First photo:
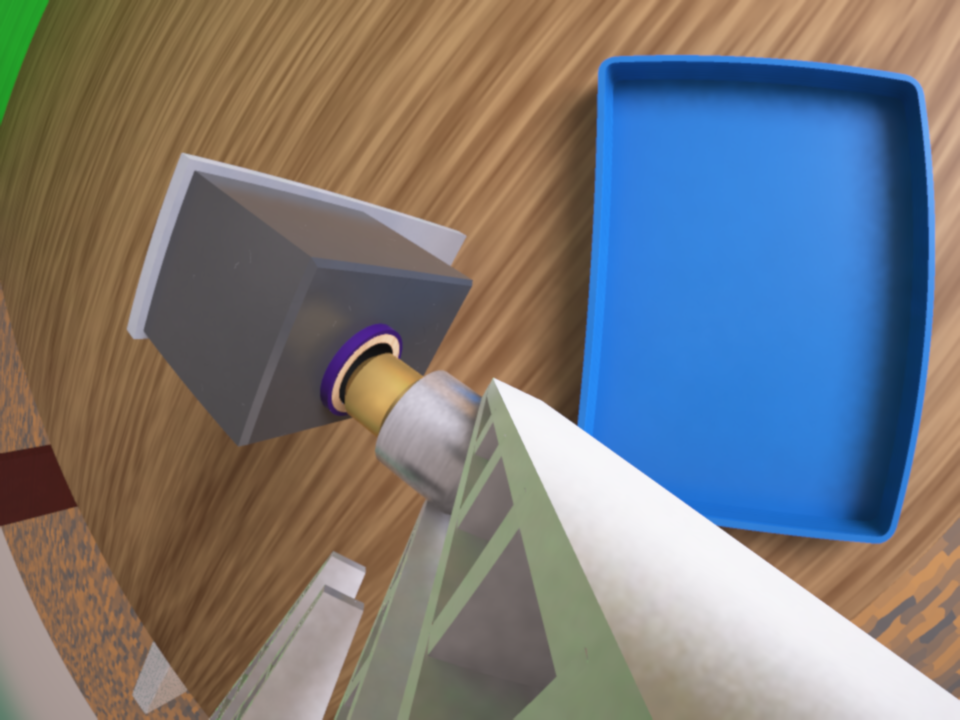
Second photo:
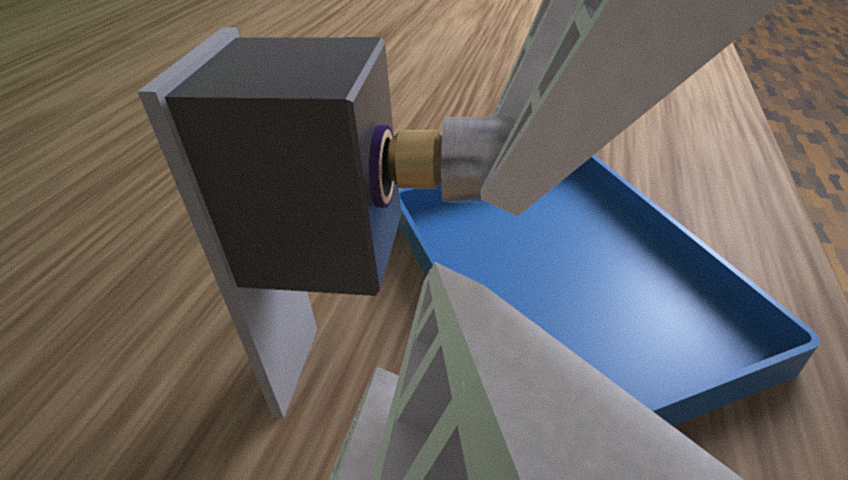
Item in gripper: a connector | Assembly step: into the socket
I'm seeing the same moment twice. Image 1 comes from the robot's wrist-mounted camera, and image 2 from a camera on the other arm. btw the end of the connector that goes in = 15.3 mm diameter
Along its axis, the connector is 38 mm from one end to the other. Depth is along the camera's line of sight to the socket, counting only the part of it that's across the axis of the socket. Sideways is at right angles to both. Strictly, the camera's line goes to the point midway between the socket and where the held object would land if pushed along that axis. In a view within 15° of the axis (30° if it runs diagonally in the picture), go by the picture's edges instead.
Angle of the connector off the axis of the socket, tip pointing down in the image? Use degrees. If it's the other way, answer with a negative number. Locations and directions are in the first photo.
1.4
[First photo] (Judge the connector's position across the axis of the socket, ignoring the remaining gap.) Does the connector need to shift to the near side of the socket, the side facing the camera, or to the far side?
far
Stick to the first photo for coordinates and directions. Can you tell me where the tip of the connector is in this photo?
(364, 379)
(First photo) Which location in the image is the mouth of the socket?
(366, 374)
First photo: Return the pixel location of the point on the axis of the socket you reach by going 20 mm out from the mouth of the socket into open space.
(437, 430)
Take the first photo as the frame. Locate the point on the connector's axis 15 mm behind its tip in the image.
(418, 420)
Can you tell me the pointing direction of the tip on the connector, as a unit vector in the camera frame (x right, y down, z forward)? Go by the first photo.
[-0.79, -0.53, 0.33]
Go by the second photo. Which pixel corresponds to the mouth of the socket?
(387, 167)
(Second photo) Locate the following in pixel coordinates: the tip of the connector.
(391, 159)
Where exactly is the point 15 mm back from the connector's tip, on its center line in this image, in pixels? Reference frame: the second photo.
(448, 160)
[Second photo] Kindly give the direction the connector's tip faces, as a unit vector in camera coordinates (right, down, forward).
[-0.99, -0.03, 0.11]
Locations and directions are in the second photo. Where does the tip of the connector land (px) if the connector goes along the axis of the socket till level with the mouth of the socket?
(386, 159)
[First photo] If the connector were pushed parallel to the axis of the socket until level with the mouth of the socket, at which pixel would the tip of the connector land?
(359, 375)
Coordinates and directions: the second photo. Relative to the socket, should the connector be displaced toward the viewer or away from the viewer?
Away from the viewer
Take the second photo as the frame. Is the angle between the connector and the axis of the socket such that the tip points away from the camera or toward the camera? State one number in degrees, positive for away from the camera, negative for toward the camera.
-1.4
